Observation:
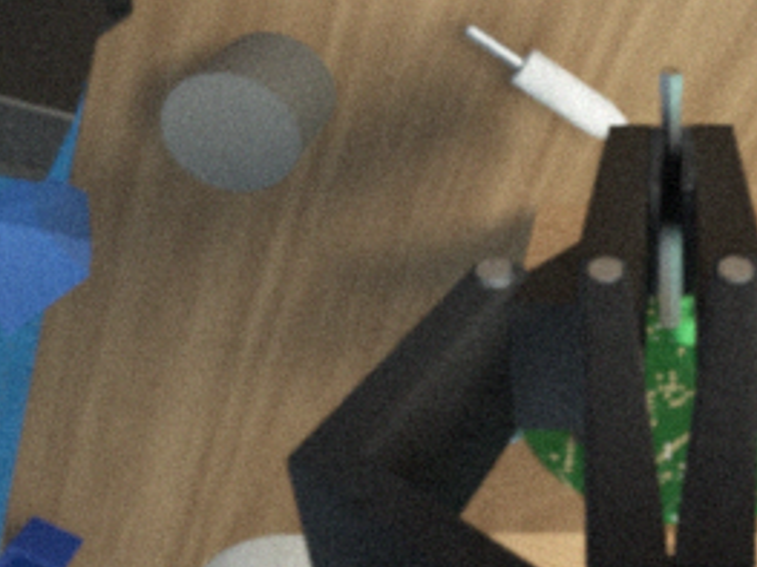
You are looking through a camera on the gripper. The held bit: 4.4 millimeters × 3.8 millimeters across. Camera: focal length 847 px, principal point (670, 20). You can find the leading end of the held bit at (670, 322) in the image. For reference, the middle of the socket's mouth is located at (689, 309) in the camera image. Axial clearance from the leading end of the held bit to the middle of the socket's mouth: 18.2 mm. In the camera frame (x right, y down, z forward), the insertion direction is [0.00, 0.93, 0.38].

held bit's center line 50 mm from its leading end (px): (670, 100)
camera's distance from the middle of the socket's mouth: 21.1 cm
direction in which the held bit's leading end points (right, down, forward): [0.00, 0.93, 0.38]
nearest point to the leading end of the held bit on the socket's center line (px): (689, 246)
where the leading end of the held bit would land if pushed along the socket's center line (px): (670, 391)
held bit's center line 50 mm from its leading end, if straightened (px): (670, 100)
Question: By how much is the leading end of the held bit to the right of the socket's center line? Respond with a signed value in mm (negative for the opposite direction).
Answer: -4
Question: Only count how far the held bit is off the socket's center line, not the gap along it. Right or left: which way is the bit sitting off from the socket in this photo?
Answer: left
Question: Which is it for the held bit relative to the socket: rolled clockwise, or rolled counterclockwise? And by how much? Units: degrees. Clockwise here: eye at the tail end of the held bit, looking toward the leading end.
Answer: Can't tell exactly from this view: somewhere between 29 degrees clockwise and 23 degrees counterclockwise. I'd look again from closer, or from another side.
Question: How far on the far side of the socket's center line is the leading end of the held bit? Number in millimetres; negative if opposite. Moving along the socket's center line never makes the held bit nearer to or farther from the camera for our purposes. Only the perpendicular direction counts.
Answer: -25
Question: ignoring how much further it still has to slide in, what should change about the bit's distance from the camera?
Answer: make it farther
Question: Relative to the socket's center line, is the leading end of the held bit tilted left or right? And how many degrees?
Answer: 0 degrees
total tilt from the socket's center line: 0 degrees
